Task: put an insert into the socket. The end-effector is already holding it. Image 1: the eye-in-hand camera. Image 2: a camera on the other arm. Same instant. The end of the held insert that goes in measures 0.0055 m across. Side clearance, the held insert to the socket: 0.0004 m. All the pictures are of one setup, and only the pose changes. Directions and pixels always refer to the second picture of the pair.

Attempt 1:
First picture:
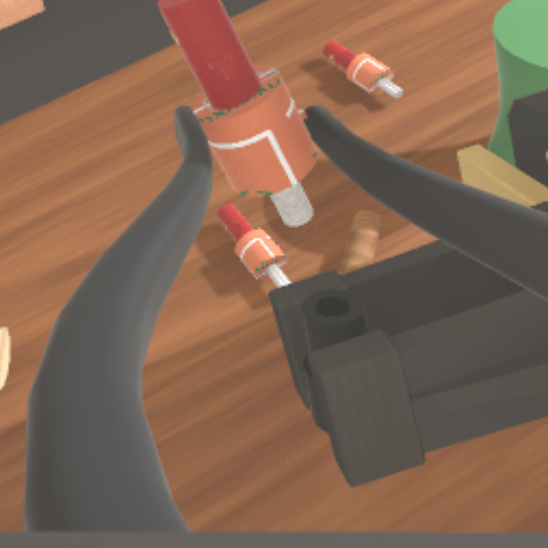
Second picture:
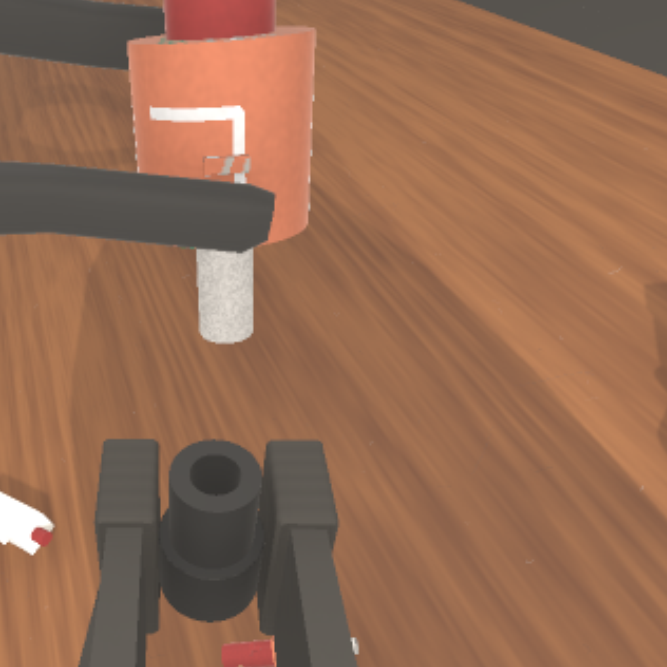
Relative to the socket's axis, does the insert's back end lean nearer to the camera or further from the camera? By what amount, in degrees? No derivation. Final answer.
Further, 16°
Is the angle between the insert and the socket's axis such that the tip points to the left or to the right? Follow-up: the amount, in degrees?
Right, 5°
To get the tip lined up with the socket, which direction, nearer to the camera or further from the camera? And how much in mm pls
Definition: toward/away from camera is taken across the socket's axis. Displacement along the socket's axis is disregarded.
Nearer, 3 mm
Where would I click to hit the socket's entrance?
(215, 474)
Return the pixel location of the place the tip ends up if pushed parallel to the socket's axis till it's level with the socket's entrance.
(218, 453)

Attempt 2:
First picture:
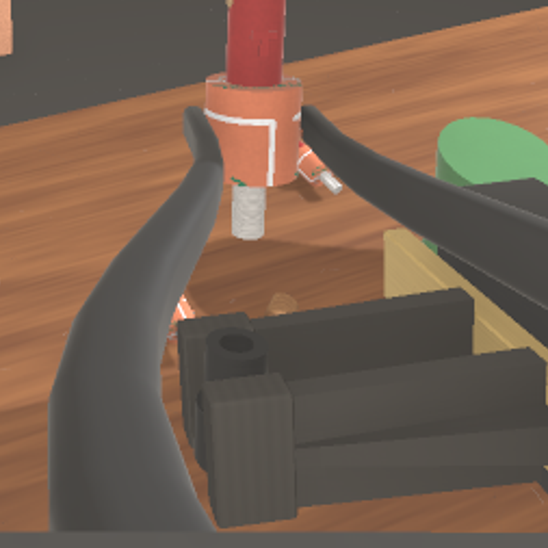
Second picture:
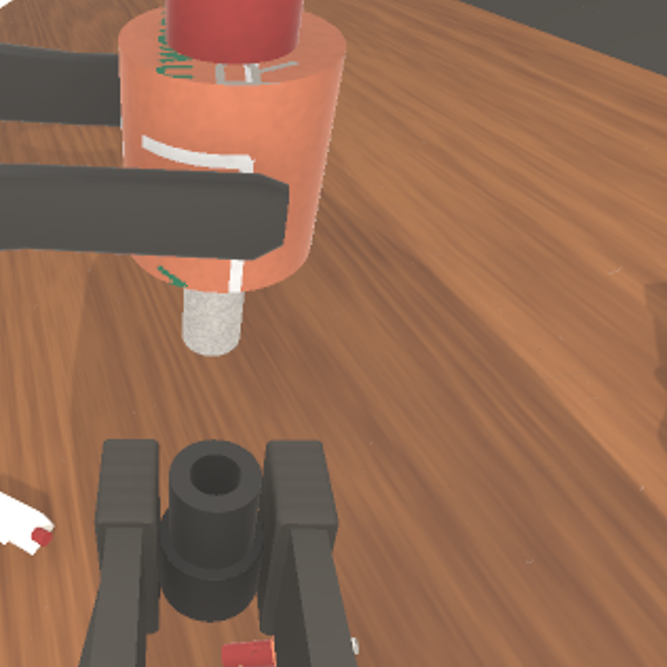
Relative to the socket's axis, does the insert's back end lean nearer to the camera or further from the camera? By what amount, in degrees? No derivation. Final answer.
0°
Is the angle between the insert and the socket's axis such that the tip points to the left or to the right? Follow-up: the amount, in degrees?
Left, 1°
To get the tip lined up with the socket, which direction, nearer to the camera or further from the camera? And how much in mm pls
Further, 1 mm
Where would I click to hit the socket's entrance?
(215, 474)
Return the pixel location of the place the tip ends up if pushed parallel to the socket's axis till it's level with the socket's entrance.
(203, 478)

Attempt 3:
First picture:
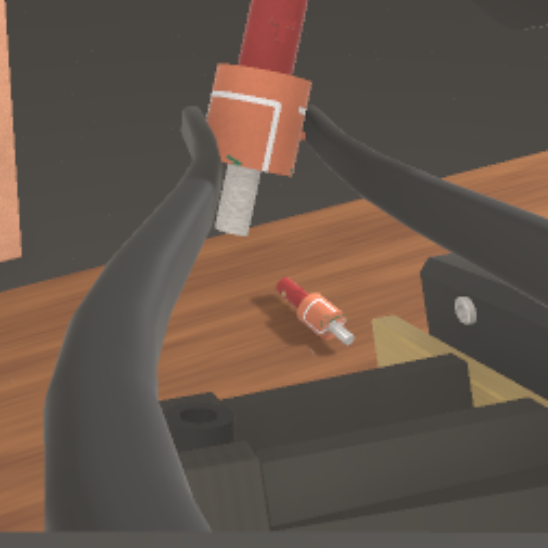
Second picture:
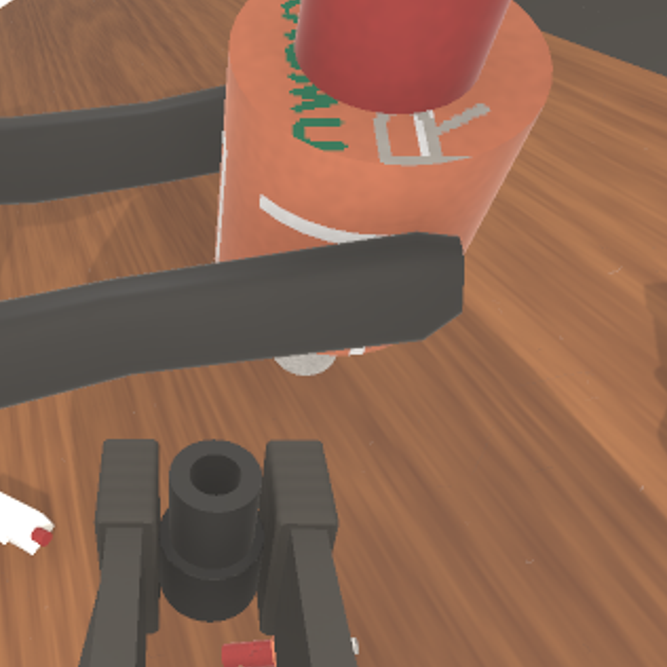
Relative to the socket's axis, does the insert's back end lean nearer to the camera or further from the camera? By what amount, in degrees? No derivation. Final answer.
Nearer, 16°
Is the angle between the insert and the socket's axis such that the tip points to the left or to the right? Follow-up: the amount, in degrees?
Left, 2°
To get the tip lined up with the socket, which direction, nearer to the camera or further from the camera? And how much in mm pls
Further, 8 mm
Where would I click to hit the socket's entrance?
(215, 474)
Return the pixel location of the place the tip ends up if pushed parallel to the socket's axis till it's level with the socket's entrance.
(270, 536)

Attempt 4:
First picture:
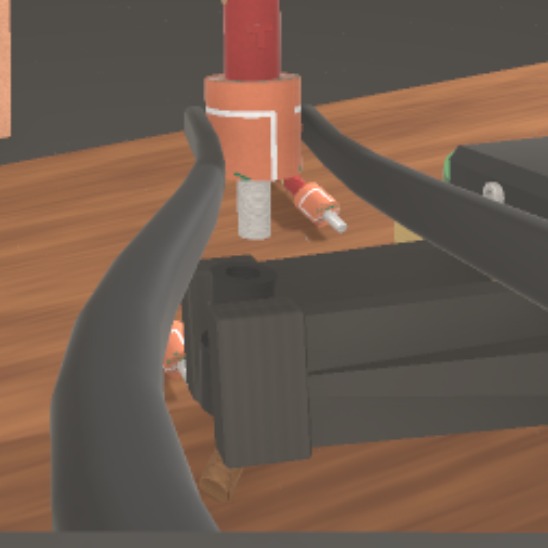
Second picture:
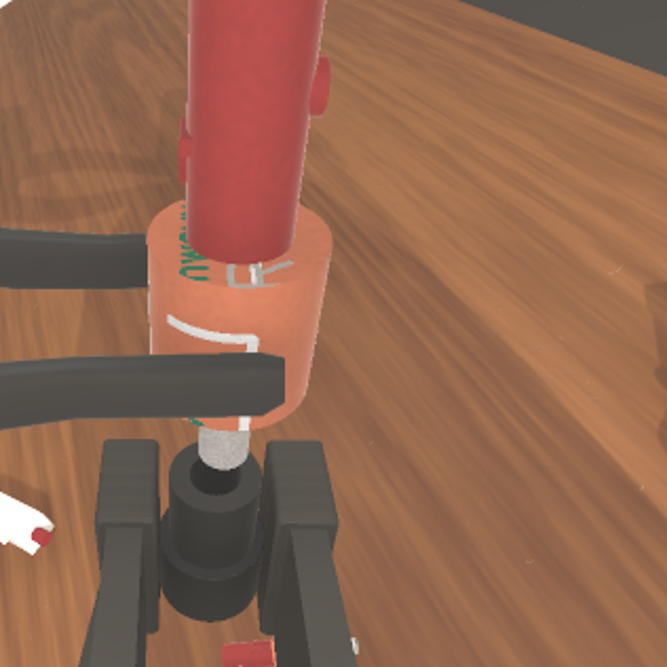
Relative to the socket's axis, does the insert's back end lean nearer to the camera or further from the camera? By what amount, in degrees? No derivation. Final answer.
Further, 2°
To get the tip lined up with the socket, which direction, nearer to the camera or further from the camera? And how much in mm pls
Further, 2 mm
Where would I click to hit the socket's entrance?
(215, 474)
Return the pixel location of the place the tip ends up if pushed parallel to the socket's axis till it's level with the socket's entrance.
(220, 487)
